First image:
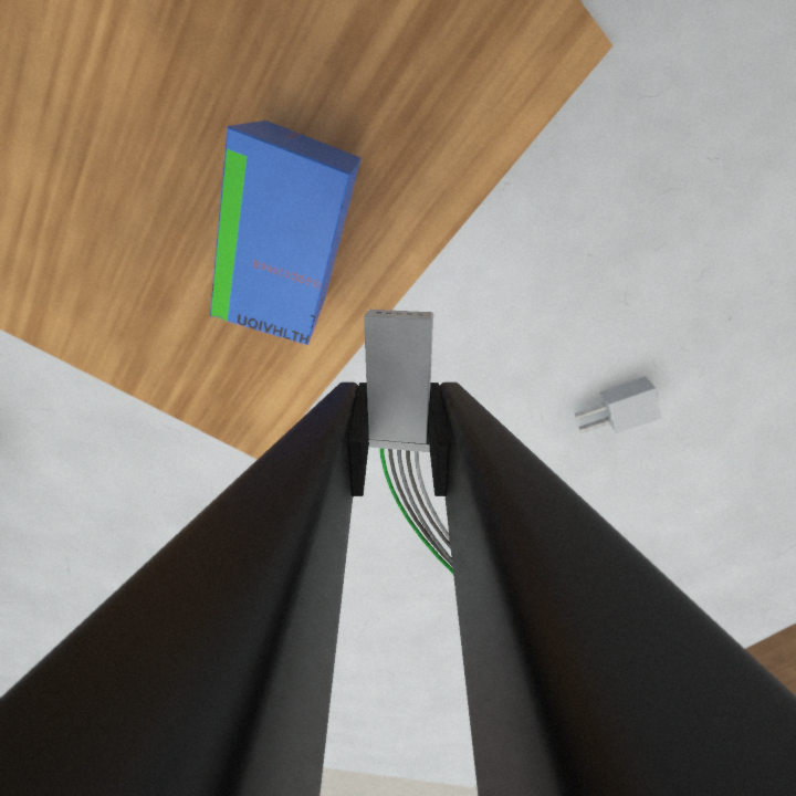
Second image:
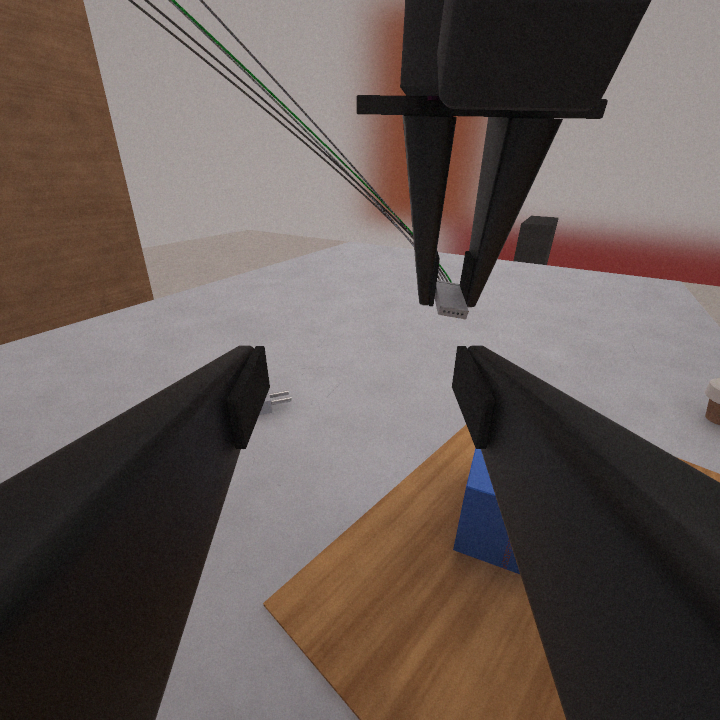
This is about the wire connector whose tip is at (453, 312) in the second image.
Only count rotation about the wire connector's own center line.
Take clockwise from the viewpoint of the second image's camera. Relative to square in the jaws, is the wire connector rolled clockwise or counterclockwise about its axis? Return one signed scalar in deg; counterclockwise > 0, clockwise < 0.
-8.2
